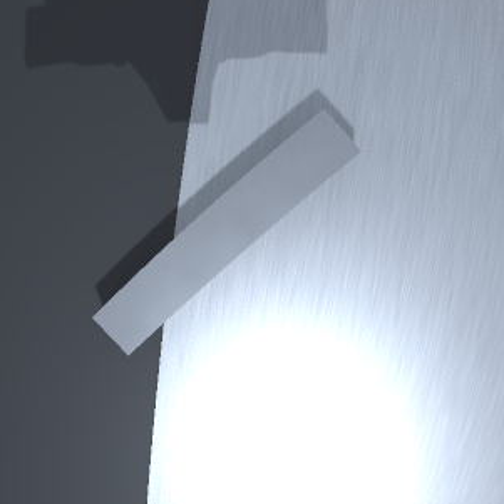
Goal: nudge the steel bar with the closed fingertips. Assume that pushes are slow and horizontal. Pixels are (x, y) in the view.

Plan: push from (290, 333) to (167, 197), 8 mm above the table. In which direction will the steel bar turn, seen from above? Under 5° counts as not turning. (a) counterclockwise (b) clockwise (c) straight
b
